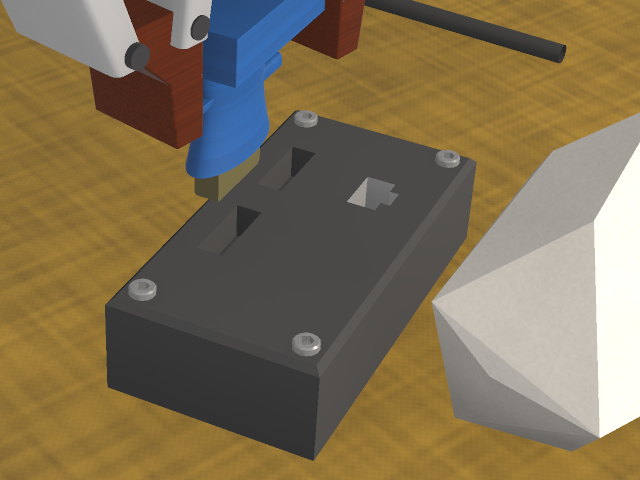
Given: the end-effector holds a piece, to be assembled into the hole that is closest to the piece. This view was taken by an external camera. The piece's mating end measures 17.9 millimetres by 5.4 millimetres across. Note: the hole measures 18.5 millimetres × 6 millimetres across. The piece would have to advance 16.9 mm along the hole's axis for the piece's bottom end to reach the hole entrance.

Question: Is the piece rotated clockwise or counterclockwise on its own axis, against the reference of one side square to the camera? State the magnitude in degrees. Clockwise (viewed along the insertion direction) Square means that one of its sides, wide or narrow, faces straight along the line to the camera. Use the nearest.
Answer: Clockwise, 28°
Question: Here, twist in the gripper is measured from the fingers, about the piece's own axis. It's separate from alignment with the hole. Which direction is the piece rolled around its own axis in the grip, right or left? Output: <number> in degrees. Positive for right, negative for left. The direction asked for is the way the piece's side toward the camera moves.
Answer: 13
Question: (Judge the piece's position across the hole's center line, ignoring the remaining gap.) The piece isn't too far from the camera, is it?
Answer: No, it isn't.
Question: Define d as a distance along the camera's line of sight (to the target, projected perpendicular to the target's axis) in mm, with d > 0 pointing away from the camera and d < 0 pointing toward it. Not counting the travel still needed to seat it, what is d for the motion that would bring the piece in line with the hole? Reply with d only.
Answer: 6.1
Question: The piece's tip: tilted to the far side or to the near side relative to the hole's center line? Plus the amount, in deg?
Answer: 0°
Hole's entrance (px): [229, 229]
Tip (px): [227, 178]
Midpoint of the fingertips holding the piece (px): [232, 77]
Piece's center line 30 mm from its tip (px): [231, 48]
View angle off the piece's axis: 57°
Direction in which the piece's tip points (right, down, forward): [-0.06, 0.82, 0.57]
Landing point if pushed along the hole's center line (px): [225, 246]
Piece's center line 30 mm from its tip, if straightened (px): [230, 48]
